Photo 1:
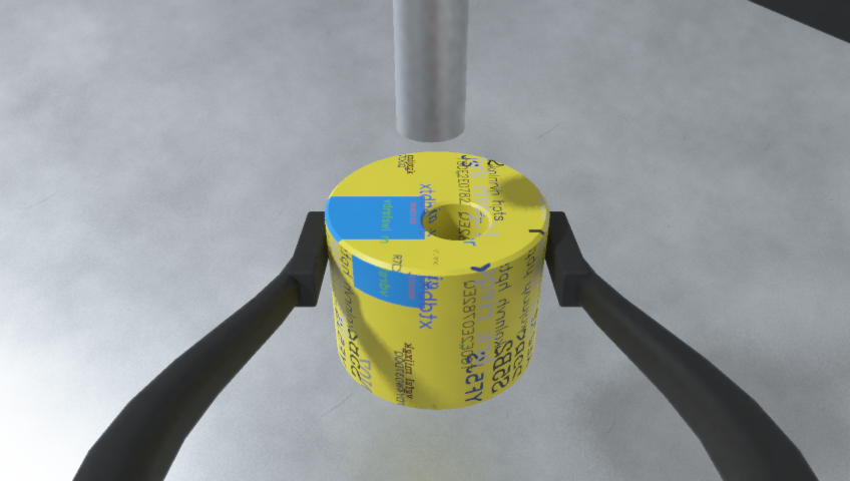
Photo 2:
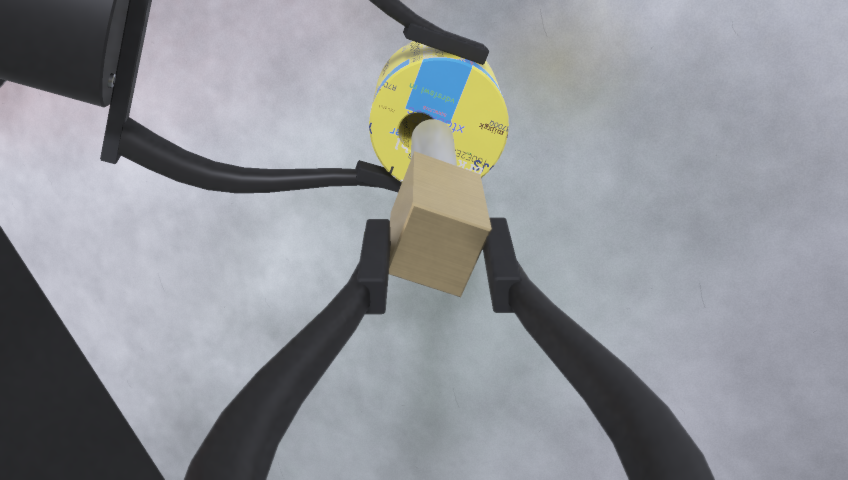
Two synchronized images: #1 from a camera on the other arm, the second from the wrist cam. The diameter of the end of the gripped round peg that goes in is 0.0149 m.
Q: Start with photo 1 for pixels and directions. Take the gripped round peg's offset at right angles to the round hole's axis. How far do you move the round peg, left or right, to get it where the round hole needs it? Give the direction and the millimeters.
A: 6 mm right

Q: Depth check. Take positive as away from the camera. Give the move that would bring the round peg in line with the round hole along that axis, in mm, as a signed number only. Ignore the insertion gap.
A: -3

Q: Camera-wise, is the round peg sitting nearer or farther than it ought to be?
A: farther

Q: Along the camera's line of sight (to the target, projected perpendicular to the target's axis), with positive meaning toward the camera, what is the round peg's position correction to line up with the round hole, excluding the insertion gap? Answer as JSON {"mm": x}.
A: {"mm": 3}
